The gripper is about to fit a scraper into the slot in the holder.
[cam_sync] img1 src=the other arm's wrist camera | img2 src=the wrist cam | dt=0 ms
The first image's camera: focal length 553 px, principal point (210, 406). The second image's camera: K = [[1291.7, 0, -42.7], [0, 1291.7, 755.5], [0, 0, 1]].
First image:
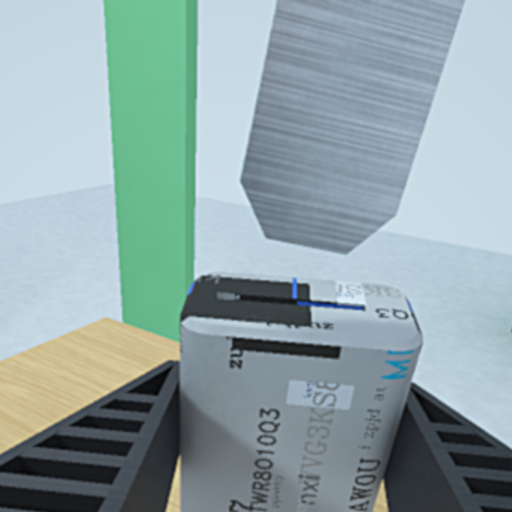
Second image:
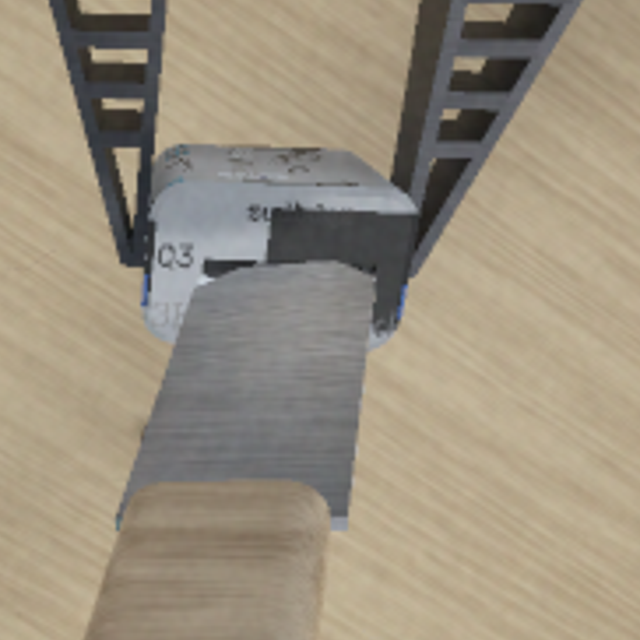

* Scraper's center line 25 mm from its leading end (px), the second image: (271, 338)

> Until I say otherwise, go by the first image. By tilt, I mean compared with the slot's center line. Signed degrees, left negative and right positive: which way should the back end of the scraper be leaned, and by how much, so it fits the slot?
-7°

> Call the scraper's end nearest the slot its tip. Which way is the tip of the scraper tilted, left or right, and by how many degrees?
Left, 7 degrees
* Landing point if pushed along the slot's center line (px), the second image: (281, 254)

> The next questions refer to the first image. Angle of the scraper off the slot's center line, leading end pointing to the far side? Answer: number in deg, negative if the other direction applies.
-14

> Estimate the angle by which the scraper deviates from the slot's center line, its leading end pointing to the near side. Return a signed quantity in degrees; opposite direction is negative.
14
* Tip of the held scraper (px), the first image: (305, 246)
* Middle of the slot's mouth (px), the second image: (288, 271)
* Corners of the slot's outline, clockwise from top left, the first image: (216, 292), (364, 304), (365, 310), (215, 298)
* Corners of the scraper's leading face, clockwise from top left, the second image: (241, 267), (335, 260), (335, 266), (241, 272)

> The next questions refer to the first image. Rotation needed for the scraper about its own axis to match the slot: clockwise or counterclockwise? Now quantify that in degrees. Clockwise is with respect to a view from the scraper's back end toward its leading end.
9° clockwise
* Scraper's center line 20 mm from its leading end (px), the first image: (339, 119)
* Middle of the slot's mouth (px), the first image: (289, 301)

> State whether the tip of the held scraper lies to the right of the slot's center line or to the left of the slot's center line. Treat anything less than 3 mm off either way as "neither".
neither

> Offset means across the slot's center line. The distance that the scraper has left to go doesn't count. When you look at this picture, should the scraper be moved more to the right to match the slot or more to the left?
left
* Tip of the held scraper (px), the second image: (287, 266)
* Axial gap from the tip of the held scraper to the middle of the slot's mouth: 11.7 mm
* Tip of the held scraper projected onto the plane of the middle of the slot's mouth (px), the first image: (297, 308)

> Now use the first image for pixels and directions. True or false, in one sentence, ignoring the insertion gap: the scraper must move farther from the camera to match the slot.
True, it must move farther from the camera.

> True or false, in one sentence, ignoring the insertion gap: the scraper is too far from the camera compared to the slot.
False, it is not too far from the camera.
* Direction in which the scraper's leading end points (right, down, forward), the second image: [0.27, -0.67, 0.69]
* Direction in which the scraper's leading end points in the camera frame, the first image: [-0.20, 0.90, 0.39]

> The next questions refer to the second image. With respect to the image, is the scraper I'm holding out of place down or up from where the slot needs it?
up

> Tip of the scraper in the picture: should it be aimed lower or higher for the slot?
lower

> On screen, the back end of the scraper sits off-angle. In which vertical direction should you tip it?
Up

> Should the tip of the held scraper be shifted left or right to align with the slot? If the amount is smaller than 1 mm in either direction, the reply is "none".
Right

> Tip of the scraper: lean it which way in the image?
Left

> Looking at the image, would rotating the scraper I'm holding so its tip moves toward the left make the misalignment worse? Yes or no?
No
